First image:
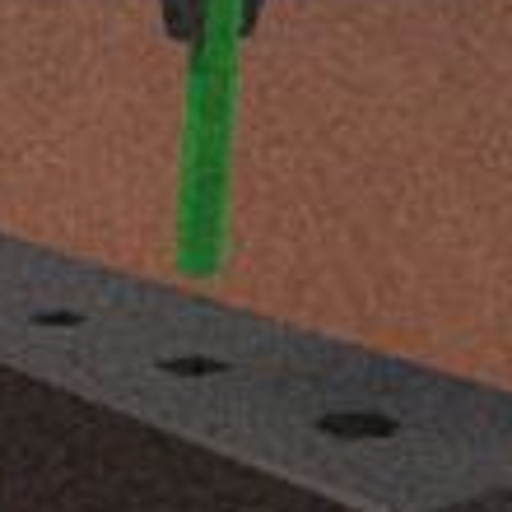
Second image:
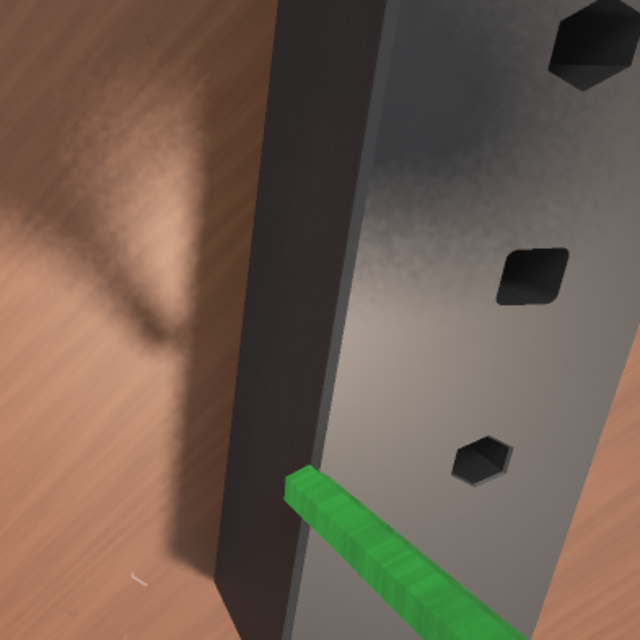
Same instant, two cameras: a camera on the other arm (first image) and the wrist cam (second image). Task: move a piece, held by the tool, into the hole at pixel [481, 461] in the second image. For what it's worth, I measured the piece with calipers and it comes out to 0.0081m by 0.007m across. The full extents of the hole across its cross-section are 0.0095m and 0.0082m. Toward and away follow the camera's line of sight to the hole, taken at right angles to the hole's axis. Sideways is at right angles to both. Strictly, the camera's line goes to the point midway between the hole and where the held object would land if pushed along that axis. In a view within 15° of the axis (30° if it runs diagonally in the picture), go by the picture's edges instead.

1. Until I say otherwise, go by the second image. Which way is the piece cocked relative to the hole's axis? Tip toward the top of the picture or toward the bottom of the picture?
down

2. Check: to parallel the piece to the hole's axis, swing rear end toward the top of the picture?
no

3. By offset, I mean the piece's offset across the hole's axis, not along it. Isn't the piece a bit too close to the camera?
Yes

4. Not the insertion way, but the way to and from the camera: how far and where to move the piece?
19.0 mm farther from the camera
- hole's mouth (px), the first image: (58, 317)
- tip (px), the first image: (198, 268)
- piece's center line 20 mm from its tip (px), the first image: (206, 153)
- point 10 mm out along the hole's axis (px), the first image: (57, 254)
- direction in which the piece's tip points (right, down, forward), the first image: [-0.03, 0.96, 0.27]
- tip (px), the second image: (306, 488)
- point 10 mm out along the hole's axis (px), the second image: (537, 505)
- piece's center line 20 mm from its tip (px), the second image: (399, 572)
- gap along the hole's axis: 2.8 mm
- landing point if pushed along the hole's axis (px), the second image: (297, 476)
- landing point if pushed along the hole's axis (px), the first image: (198, 285)
